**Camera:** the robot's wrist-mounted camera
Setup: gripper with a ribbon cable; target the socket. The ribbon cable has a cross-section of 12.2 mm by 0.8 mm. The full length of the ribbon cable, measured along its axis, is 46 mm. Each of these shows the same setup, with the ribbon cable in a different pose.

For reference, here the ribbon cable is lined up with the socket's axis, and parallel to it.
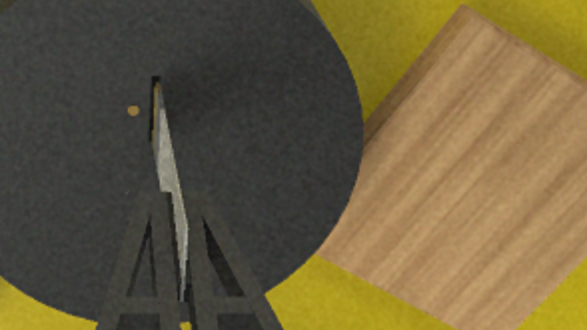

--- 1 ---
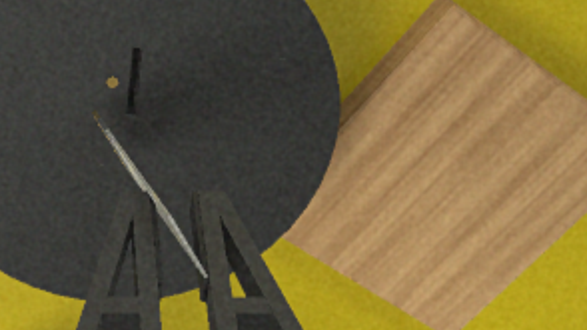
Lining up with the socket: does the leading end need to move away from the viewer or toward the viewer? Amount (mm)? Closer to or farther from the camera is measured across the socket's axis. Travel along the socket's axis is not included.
Toward, 9 mm

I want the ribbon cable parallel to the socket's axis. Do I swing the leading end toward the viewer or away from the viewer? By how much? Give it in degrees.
Toward, 8 degrees

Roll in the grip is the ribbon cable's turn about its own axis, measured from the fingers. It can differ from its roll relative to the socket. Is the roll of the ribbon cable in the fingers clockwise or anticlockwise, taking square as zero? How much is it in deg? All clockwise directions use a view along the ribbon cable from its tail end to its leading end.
Anticlockwise, 30 degrees
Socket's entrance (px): [134, 82]
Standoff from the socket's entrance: 3 mm

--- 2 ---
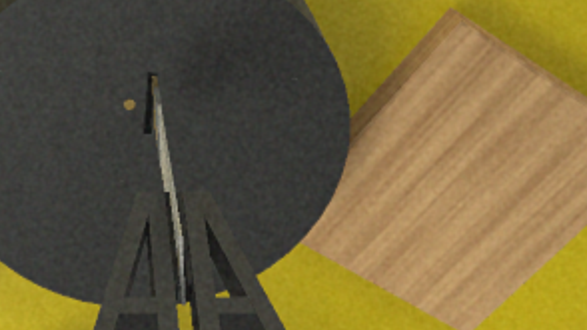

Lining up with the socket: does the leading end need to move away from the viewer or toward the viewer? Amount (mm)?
Away, 4 mm

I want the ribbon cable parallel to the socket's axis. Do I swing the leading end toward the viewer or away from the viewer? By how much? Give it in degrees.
0 degrees

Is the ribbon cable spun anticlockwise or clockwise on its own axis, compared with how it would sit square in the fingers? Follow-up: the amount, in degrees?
Anticlockwise, 6 degrees
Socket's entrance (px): [150, 104]
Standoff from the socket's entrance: 8 mm

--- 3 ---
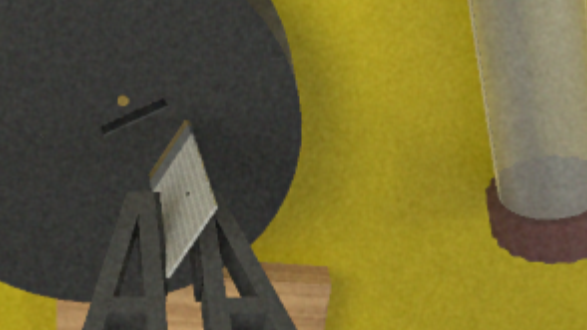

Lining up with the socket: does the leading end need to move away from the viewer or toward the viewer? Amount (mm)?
Toward, 4 mm

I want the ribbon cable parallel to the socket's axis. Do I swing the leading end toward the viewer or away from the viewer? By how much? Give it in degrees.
Toward, 15 degrees

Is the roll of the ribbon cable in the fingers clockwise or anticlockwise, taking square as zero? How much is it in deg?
Clockwise, 31 degrees
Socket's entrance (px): [133, 117]
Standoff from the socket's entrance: 2 mm
